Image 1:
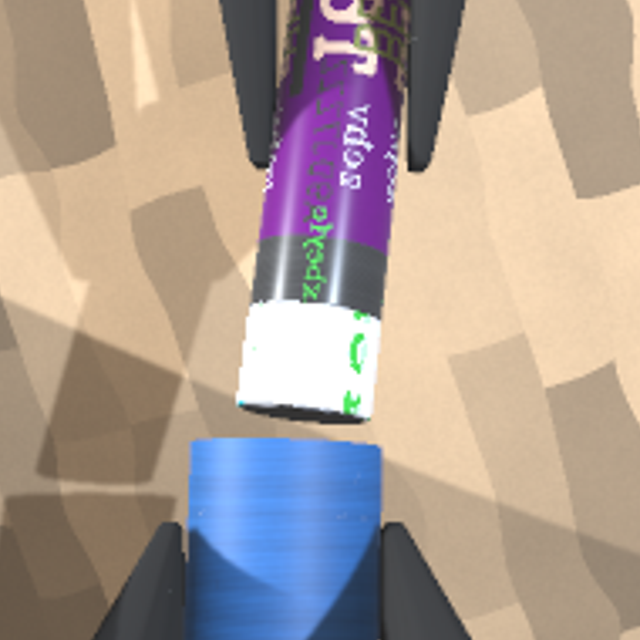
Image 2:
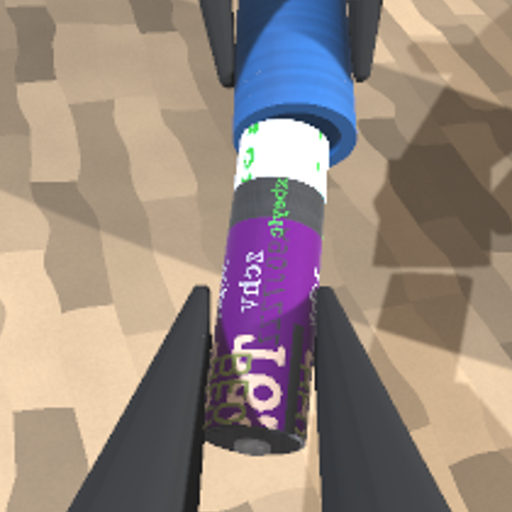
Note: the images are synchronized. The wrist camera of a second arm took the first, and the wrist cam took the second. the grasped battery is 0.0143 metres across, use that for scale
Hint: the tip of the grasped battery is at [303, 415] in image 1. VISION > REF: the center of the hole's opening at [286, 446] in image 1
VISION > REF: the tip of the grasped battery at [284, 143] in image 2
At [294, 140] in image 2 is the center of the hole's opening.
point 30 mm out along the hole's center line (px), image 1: [294, 180]
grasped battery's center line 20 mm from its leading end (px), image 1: [324, 234]
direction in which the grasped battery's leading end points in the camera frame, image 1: [-0.12, 0.93, -0.33]
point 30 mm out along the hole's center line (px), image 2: [297, 302]
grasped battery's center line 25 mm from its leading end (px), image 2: [270, 281]
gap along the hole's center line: 3.0 mm
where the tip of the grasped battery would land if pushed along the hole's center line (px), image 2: [284, 128]
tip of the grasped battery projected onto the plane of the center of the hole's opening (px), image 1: [302, 444]
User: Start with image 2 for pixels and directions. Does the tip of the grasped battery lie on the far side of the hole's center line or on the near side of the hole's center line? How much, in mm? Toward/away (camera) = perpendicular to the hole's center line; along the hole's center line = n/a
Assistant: near side, 3.5 mm
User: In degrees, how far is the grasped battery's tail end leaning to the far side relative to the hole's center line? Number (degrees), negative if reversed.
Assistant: 1
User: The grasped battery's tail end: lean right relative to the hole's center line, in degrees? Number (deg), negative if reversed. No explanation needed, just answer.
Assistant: -5
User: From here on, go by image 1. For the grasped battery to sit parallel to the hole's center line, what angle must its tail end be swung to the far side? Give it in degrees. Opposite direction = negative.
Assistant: -1
